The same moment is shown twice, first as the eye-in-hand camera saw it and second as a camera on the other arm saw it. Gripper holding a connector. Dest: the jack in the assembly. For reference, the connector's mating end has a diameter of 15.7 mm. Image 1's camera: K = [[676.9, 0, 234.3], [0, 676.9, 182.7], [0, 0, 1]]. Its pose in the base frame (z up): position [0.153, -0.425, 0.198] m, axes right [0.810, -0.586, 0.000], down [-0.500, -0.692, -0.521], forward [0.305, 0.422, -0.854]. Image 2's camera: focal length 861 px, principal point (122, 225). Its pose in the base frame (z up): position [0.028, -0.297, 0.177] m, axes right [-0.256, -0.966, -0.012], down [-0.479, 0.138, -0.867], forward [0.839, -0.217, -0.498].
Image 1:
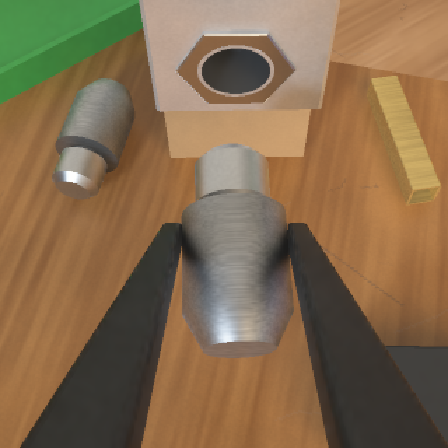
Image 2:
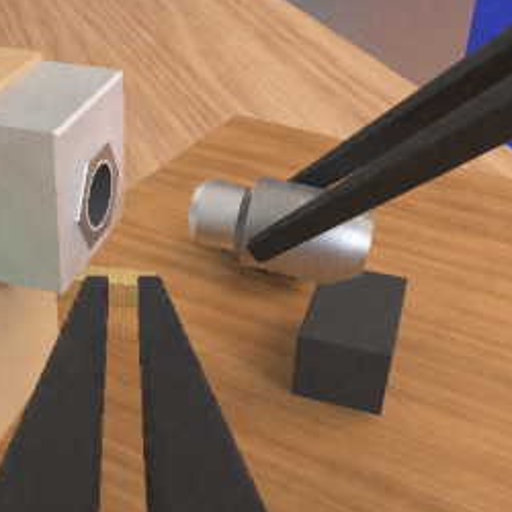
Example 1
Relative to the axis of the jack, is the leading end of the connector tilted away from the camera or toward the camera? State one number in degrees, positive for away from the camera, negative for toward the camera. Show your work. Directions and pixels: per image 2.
If it were straight, the connector would be seen about 77° from end-on
It's seen about 80° from end-on
Its rear end leans 80 - 77 = 3° away from the camera, so its leading end points toward the camera
Final answer: -3
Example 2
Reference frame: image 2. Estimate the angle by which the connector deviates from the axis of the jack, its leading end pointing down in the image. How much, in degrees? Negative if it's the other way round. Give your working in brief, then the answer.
Leading end at (194, 207)
30 mm back along its center line: (318, 235)
If it were straight, that would be at (319, 228)
The difference has a component of 7.0 px down in the image
At about 4.31 px/mm, that's 7.0 / 4.31 = 1.6 mm
Its rear end leans asin(1.6 / 30) = 3° that way, so its leading end points up in the image
Final answer: -3
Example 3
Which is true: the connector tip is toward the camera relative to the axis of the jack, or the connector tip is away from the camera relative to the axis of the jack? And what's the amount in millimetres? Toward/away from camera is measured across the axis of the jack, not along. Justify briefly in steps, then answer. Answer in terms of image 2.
Image 2: leading end at (194, 207), jack at (100, 195)
Image 1: leading end at (231, 156), jack at (235, 71)
Let g be the gap along the axis, d the offset away from image 2's camera, and s the offset downward in image 2
s ≈ -0.7 mm
In image 2 it looks 22.9 mm out along the axis: 0.94 g + 0.34 d = 22.9
In image 1 it looks -1.4 mm across the axis (right is positive): 0.86 d - 0.51 s = -1.4
Solving: g = 25.1 mm, d = -2.0 mm
Final answer: toward, 2.0 mm
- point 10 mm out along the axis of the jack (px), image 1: (236, 105)
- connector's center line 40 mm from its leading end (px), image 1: (239, 341)
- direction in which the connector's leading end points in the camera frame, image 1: [-0.04, -0.89, 0.45]
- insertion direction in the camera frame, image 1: [-0.01, -0.85, 0.52]
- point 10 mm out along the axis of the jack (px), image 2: (137, 201)
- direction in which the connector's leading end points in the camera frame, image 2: [-0.95, -0.22, 0.24]
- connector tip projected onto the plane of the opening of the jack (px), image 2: (97, 192)
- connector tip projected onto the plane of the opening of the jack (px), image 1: (229, 67)
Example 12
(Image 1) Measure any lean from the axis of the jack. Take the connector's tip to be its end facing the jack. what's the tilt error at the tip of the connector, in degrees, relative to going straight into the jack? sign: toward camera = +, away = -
+5°
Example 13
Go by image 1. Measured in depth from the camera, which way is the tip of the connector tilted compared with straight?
Toward the camera
